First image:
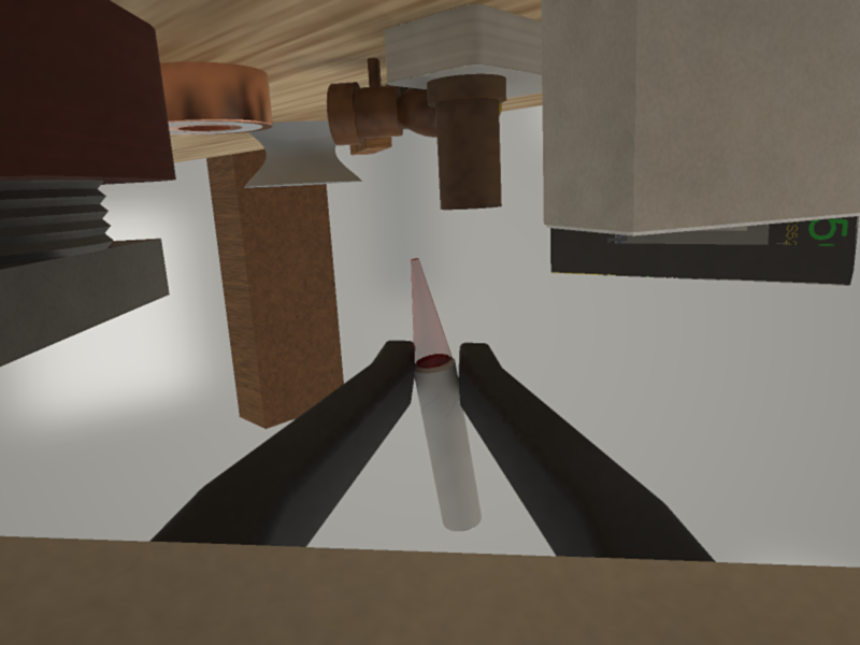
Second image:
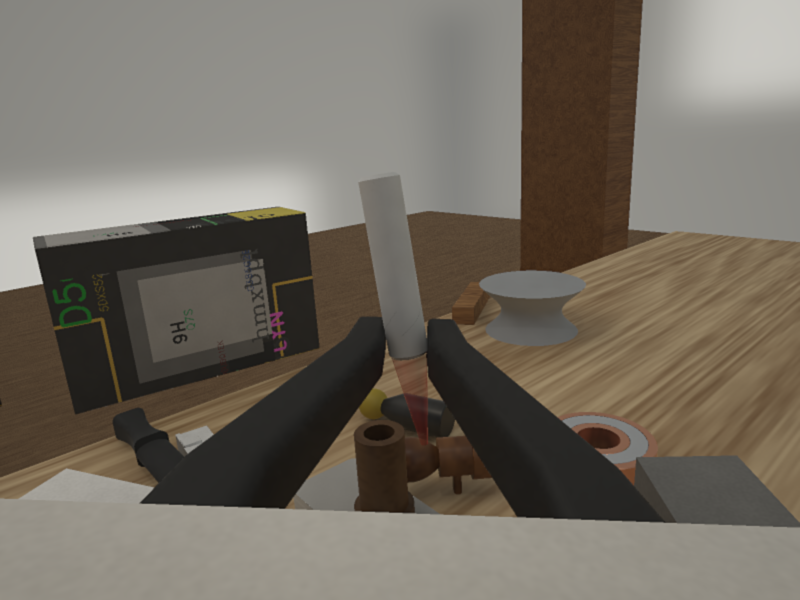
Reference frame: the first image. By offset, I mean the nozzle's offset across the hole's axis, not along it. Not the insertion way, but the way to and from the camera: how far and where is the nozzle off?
25.2 mm too close to the camera
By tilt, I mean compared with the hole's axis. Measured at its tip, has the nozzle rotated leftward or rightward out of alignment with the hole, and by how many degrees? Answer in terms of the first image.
Leftward, 6.6°
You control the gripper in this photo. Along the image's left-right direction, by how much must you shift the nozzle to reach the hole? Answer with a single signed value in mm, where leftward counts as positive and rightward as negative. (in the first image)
-14.9 mm
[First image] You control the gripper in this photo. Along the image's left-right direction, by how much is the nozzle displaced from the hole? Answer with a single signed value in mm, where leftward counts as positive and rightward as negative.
+14.9 mm
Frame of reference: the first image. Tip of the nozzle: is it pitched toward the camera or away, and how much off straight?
Toward, 5.9°
